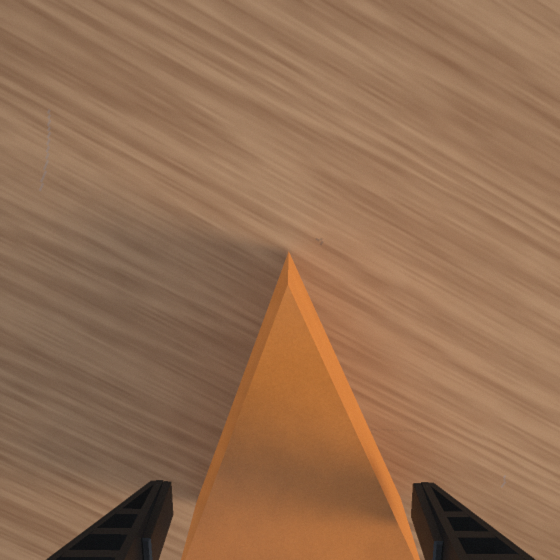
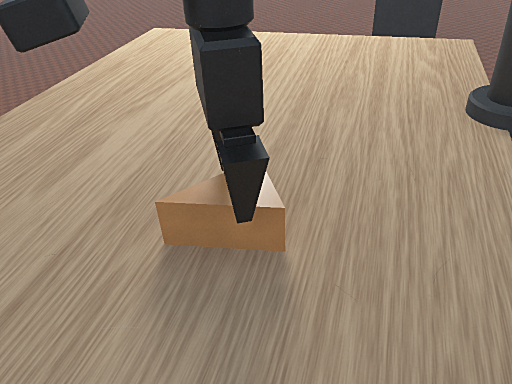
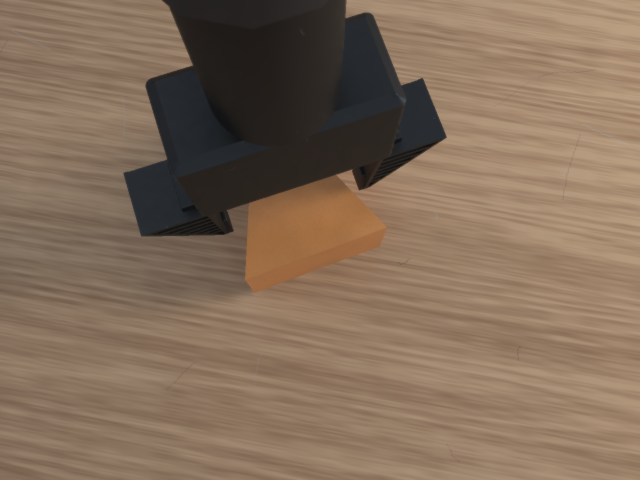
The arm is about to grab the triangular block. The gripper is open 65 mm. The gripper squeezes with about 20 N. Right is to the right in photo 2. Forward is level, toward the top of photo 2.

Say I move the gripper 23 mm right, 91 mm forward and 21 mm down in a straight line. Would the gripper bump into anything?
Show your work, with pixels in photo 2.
Path of the gripper's tip: (235, 192) to (264, 154)
Height above the table: 40 mm to 19 mm
After 7 mm, a finger hits the triangular block at (252, 206).
Answer: Yes.
